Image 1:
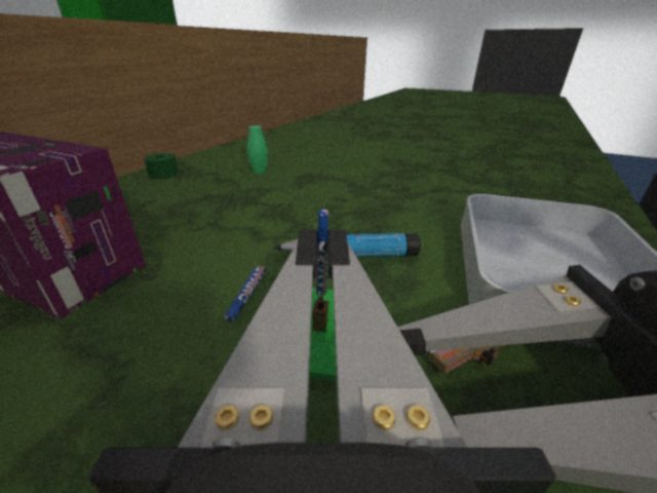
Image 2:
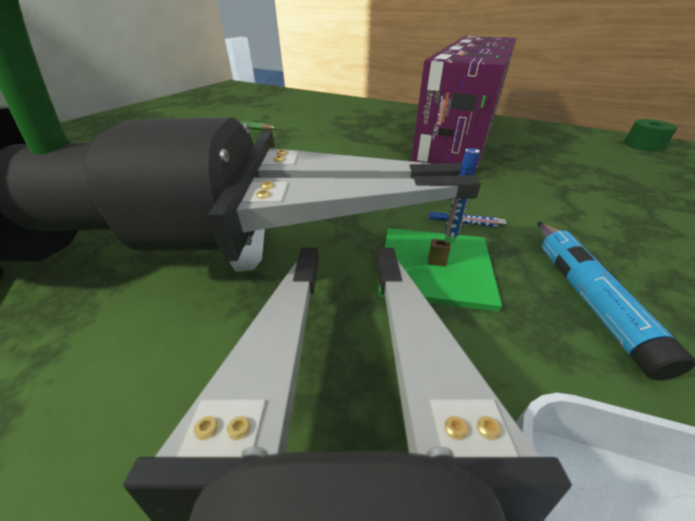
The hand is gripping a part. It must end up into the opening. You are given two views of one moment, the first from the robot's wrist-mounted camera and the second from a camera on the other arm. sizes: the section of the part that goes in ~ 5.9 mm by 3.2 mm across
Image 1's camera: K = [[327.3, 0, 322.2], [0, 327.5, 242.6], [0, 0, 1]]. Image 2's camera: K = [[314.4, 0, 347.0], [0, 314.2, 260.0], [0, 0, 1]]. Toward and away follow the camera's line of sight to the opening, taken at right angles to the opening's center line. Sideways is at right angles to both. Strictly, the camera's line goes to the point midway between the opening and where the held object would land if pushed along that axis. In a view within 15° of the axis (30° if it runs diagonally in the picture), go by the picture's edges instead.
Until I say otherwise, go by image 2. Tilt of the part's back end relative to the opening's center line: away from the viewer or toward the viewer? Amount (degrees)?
1° toward
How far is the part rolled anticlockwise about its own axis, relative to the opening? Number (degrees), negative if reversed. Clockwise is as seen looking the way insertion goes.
-2
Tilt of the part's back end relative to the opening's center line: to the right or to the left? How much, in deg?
0°
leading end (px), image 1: [321, 298]
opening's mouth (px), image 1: [320, 305]
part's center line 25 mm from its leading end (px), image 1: [322, 259]
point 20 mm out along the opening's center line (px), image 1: [320, 275]
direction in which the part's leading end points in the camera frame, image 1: [-0.02, 0.86, 0.52]
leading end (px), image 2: [449, 241]
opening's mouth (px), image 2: [441, 242]
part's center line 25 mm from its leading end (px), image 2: [459, 201]
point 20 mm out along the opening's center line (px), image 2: [448, 211]
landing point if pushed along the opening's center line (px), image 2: [448, 243]
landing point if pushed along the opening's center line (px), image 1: [321, 300]
